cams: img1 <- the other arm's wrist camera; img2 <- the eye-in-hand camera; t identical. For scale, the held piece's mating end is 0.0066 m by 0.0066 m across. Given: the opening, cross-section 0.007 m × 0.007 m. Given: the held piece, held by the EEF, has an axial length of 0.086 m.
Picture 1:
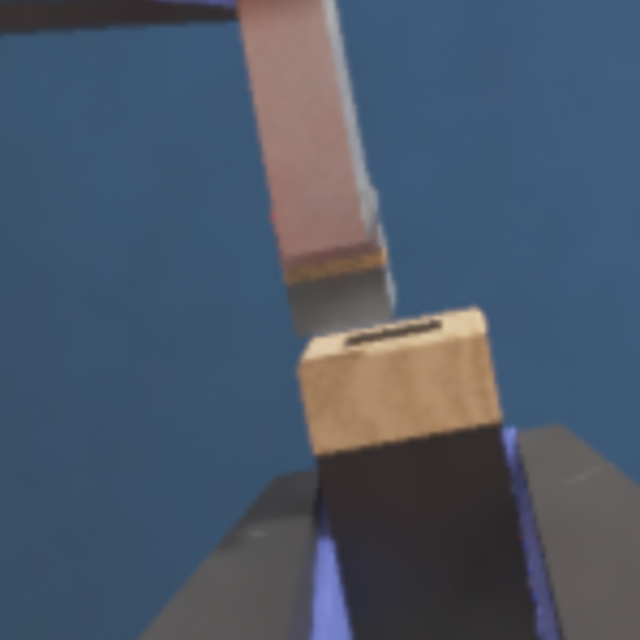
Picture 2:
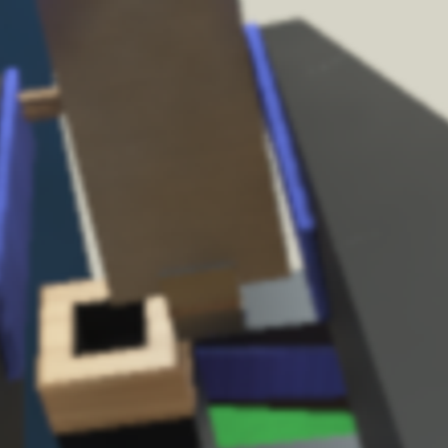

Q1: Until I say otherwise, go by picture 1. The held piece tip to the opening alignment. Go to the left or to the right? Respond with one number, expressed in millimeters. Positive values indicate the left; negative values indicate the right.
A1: -3.0
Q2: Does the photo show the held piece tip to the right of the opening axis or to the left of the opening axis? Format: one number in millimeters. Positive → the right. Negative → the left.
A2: -3.0
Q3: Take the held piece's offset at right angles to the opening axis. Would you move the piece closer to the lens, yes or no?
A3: No
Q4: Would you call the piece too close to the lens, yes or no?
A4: Yes
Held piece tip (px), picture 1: (347,323)
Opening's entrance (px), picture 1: (392,333)
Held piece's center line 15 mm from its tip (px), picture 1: (306,100)
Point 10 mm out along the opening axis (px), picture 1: (367,195)
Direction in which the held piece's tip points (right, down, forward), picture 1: [0.18, 0.98, 0.12]
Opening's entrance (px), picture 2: (109,325)
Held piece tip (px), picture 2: (209,312)
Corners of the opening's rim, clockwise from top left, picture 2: (71,303), (145,293), (147,347), (71,357)
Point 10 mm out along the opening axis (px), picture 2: (88,248)
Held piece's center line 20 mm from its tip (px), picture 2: (172,146)
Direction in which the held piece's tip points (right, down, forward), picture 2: [0.15, 0.83, 0.54]
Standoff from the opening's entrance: 2.2 mm
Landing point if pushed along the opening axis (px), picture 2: (213,329)
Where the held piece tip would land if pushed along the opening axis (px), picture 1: (353,356)
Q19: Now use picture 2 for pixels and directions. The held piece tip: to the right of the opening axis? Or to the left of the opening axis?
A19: Right
